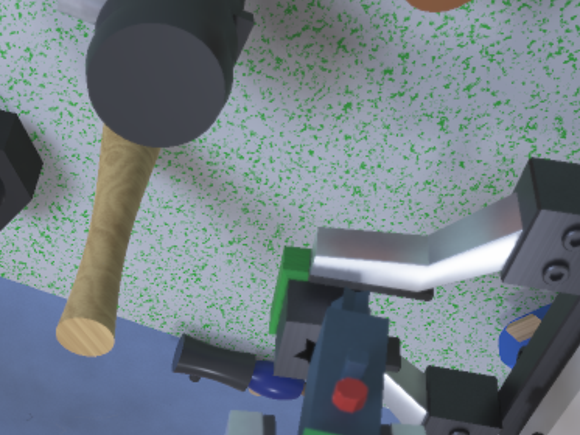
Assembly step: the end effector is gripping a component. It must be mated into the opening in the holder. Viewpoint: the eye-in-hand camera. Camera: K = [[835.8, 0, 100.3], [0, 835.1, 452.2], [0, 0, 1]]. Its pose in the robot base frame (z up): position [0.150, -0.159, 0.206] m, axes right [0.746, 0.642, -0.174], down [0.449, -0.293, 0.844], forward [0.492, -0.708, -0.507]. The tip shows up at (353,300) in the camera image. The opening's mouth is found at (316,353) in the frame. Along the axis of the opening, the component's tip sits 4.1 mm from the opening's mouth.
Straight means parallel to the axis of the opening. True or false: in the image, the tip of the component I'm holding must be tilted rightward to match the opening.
False
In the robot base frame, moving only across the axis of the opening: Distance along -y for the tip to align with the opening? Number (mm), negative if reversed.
+16.0
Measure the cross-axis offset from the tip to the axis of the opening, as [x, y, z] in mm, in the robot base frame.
[10.2, -16.0, 2.4]
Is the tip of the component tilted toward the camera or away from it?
away
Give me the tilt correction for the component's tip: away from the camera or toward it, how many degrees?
Toward the camera, 1.9°
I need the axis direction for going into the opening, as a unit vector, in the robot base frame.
[0.08, -0.10, -0.99]
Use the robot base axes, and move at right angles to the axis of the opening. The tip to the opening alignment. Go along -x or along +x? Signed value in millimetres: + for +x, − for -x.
+10.2
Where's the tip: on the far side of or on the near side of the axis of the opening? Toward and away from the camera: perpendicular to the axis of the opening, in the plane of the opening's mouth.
near side
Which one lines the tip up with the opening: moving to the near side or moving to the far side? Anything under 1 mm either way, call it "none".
far side
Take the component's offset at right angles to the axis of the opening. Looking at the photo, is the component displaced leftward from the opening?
No
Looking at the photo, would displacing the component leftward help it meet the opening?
Yes
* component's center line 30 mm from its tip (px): (338,413)
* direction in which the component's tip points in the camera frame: [0.27, -0.75, 0.61]
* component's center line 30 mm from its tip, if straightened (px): (355,418)
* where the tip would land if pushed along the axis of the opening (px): (352,286)
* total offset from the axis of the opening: 19.2 mm
